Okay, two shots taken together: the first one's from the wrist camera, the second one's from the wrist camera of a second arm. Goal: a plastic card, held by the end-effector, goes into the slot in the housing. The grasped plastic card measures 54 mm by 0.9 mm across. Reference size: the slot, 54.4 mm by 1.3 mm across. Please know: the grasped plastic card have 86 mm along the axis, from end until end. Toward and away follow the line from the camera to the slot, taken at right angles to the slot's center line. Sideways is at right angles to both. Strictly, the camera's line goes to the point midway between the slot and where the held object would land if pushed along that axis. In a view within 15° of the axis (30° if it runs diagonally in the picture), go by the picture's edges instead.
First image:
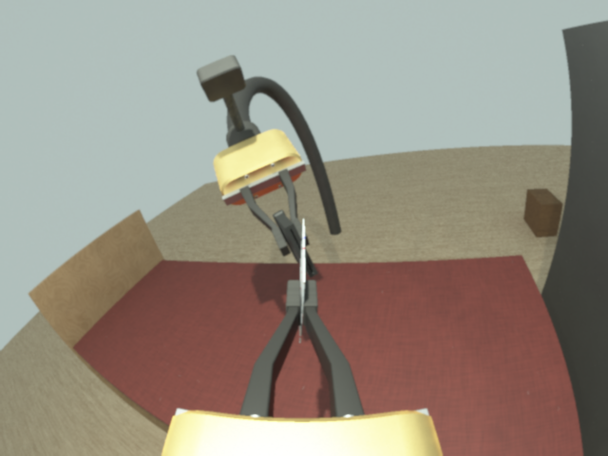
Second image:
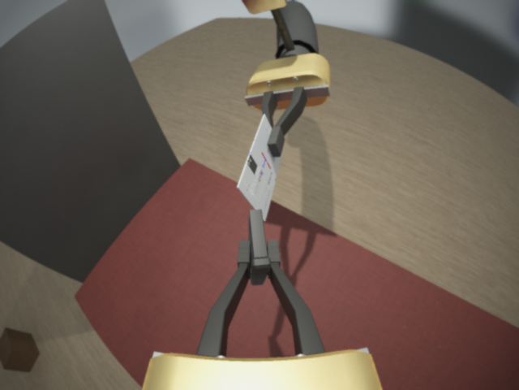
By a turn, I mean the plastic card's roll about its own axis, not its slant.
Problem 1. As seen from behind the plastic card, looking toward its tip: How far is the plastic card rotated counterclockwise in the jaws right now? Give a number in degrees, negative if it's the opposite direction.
-3
